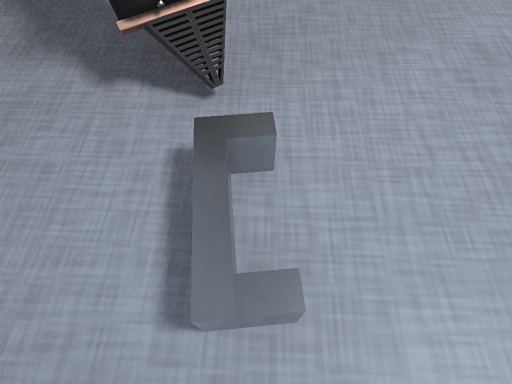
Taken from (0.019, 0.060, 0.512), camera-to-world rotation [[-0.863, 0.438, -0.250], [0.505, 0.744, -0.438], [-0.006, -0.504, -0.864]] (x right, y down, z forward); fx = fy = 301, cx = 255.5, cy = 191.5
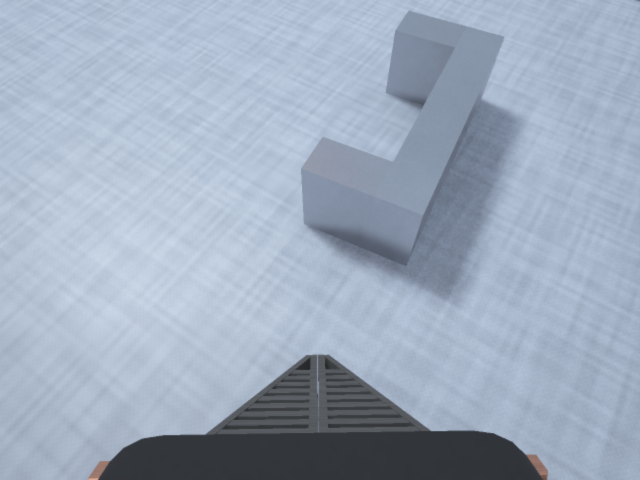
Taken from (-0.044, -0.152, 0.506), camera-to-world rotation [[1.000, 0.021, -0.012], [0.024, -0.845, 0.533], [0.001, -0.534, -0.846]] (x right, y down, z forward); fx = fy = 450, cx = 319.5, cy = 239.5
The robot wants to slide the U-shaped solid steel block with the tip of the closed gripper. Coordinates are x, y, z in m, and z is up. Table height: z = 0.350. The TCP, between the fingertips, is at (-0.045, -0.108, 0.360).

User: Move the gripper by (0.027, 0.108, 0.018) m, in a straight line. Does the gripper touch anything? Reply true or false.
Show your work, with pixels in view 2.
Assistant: Path of the gripper's tip: (317, 365) to (387, 99)
Height above the table: 0.010 m to 0.028 m
After 0.052 m, a finger hits the U-shaped solid steel block at (364, 215).
Answer: true

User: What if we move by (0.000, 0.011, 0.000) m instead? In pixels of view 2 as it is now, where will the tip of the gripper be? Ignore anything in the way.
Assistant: (318, 333)

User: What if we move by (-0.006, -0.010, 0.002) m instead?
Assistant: (295, 396)

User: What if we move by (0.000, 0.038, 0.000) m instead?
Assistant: (320, 264)

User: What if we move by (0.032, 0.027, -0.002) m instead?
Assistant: (407, 294)

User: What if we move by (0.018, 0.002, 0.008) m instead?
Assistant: (376, 352)
